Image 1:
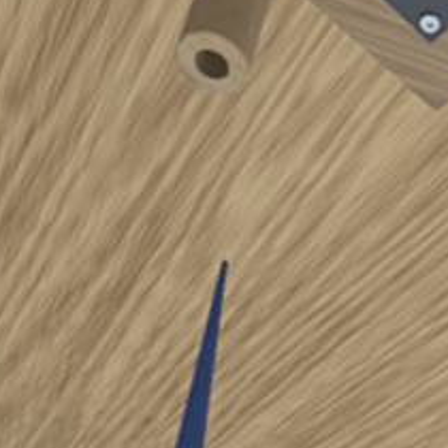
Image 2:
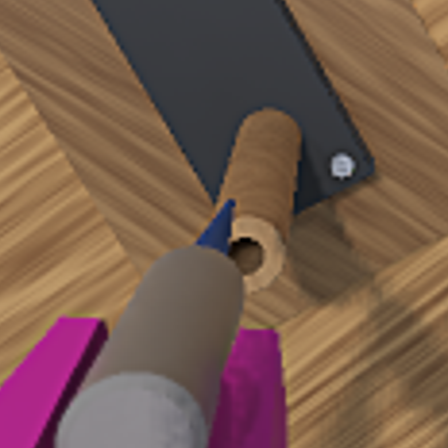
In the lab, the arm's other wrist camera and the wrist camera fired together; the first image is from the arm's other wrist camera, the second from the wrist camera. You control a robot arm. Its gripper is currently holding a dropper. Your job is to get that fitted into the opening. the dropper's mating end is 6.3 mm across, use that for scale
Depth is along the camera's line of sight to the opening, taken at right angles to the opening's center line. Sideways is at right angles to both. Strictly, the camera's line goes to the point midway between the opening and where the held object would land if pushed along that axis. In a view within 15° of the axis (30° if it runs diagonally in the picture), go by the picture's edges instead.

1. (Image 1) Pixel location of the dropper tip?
(225, 261)
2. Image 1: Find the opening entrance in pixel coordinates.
(211, 64)
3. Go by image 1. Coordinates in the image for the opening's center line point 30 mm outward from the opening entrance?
(174, 181)
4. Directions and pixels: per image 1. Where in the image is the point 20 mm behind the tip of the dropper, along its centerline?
(207, 354)
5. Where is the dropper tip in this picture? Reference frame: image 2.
(230, 202)
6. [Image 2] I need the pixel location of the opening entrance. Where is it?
(244, 256)
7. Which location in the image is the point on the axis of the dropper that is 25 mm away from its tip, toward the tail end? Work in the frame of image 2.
(216, 238)
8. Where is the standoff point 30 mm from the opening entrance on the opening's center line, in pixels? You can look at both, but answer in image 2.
(231, 320)
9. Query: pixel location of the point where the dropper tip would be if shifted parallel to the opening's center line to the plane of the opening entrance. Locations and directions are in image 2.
(245, 149)
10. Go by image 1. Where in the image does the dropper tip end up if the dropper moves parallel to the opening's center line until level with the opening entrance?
(257, 141)
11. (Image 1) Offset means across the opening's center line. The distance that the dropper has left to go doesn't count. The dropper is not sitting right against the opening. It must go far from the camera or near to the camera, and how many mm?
Near to the camera, by 14.4 mm.
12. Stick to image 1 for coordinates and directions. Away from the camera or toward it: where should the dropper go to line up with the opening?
Toward it
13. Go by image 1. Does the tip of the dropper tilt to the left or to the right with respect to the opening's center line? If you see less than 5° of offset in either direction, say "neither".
neither
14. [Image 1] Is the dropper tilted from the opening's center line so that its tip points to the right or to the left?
left
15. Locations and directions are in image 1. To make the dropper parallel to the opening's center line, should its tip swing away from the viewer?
yes
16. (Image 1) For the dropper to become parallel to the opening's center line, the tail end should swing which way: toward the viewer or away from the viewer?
toward
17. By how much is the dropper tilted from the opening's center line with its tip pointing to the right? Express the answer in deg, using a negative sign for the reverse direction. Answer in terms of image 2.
1
